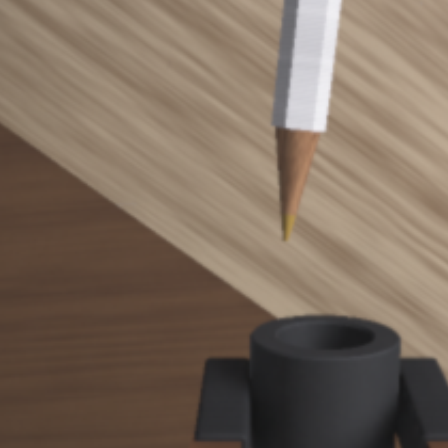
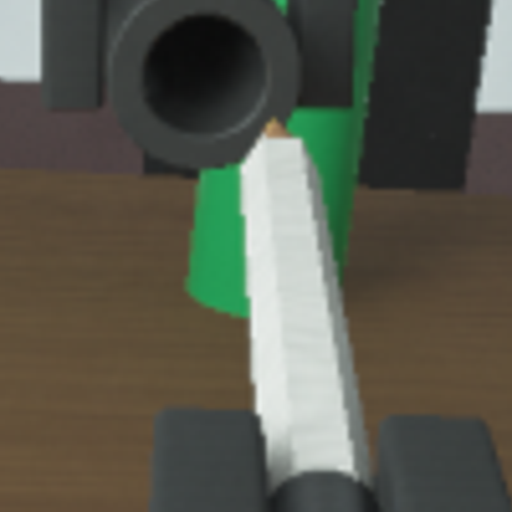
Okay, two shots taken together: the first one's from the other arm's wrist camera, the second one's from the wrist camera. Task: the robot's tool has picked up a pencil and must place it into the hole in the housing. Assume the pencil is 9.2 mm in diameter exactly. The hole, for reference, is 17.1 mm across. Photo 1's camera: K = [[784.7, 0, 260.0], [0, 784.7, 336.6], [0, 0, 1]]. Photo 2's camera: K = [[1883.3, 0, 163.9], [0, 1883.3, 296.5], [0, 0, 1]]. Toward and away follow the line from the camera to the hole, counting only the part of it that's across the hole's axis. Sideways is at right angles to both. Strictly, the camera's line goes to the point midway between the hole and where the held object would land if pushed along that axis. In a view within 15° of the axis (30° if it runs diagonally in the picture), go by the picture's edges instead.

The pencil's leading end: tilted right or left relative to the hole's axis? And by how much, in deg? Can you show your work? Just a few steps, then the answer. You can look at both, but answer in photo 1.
Leading end at (285, 240)
30 mm back along its center line: (305, 61)
If it were straight, that would be at (287, 60)
The difference has a component of 18.4 px right
At about 6.07 px/mm, that's 18.4 / 6.07 = 3.0 mm
Its back end leans asin(3.0 / 30) = 6° that way, so its leading end points left
Final answer: 6 deg left
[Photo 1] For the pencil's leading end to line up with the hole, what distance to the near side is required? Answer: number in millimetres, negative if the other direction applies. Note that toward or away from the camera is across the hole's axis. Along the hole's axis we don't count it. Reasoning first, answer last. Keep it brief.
Photo 1: leading end at (285, 240), hole at (325, 334)
Photo 2: leading end at (273, 123), hole at (205, 77)
Let g be the gap along the axis, d the offset away from photo 1's camera, and s the offset to the right in photo 1
s ≈ -7.3 mm
In photo 1 it looks 16.3 mm out along the axis: 0.96 g + 0.29 d + 0.01 s = 16.3
In photo 2 it looks 8.7 mm out along the axis: 0.29 g + 0.86 d - 0.41 s = 8.7
Solving: g = 16.8 mm, d = 1.0 mm
Final answer: 1.0
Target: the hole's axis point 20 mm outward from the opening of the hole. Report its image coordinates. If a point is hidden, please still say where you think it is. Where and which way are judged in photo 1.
(327, 223)
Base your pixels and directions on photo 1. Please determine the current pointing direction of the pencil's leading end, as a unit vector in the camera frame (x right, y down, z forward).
[-0.10, 0.95, 0.30]
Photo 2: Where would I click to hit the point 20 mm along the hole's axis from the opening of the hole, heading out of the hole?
(221, 119)
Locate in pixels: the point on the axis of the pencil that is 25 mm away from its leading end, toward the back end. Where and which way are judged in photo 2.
(281, 183)
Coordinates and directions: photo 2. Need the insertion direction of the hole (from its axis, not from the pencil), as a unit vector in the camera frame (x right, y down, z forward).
[-0.08, -0.38, 0.92]
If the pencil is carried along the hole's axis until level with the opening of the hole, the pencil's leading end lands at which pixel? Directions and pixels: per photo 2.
(257, 87)
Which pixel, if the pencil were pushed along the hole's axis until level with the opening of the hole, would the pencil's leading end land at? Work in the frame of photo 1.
(284, 331)
